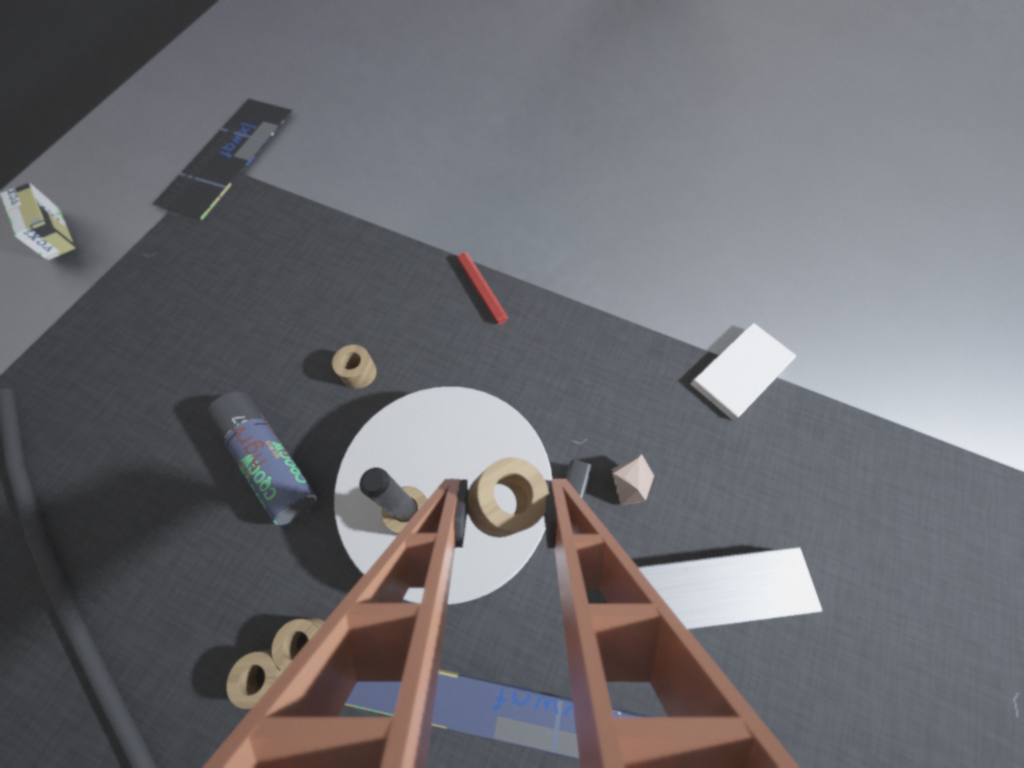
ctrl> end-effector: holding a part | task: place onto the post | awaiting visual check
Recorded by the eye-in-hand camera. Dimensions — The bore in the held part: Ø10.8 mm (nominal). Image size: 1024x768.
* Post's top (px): (373, 480)
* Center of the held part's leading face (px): (498, 503)
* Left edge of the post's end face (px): (362, 480)
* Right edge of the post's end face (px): (383, 480)
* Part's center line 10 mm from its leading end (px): (508, 496)
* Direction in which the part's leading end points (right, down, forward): [-0.31, 0.39, 0.87]
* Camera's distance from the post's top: 15.6 cm
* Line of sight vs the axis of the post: 20°
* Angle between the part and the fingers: 49°
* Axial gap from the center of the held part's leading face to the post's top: 9.3 mm
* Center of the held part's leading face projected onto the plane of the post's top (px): (498, 508)
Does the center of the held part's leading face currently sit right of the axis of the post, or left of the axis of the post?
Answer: Right
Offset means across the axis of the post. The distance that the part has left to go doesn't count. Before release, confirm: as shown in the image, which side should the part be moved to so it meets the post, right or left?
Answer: Left
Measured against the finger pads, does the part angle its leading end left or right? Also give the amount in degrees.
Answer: Left, 17°
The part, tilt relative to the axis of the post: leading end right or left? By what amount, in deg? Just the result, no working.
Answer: Left, 17°
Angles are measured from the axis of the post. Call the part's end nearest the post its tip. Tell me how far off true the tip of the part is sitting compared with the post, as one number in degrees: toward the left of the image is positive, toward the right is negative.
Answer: 17°
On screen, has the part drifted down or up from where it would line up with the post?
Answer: Down
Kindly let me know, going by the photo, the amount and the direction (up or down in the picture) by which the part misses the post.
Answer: Down, 8.5 mm
